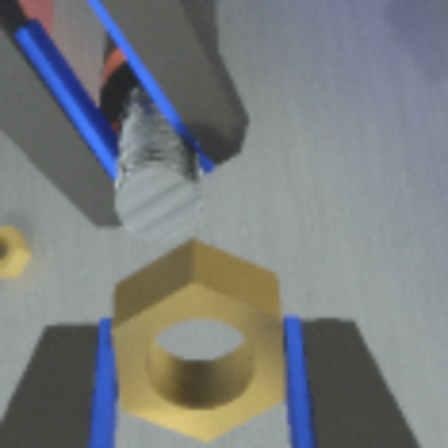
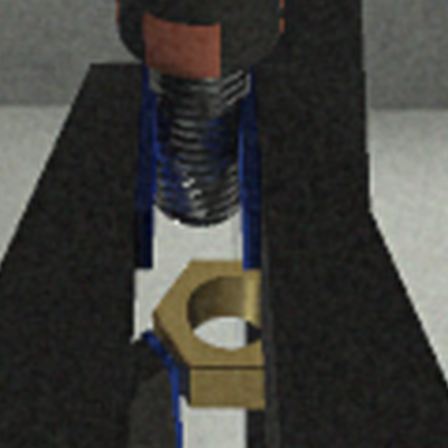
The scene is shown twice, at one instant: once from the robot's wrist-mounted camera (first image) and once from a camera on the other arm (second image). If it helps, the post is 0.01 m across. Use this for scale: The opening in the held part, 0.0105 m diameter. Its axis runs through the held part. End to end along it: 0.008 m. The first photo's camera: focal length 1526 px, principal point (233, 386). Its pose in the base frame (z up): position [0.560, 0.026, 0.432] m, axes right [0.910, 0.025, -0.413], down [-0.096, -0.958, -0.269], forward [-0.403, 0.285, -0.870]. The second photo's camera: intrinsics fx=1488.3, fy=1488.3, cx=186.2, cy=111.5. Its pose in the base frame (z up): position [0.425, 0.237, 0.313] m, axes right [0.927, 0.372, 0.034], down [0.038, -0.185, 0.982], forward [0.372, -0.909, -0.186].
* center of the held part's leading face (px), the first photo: (199, 317)
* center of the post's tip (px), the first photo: (157, 204)
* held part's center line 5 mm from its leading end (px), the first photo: (200, 345)
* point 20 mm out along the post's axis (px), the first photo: (155, 298)
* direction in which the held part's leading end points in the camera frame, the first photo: [-0.03, -0.58, 0.82]
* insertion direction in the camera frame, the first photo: [-0.03, -0.58, 0.82]
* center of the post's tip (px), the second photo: (198, 193)
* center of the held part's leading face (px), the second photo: (230, 311)
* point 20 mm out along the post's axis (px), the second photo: (197, 307)
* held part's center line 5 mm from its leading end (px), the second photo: (229, 335)
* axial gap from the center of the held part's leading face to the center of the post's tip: 23.9 mm
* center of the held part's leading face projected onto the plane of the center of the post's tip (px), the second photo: (234, 177)
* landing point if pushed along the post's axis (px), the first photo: (197, 202)

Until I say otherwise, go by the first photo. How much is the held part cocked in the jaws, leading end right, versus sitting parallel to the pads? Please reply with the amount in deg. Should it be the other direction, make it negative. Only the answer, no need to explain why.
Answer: 0

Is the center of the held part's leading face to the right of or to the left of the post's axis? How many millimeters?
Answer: 4.5 mm right

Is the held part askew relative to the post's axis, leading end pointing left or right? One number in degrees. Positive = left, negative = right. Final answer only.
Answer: 0

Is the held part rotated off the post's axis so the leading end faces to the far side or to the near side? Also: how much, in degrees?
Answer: 0°

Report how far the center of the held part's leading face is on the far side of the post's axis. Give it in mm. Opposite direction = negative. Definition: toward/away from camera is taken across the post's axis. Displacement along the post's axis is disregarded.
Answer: -0.3
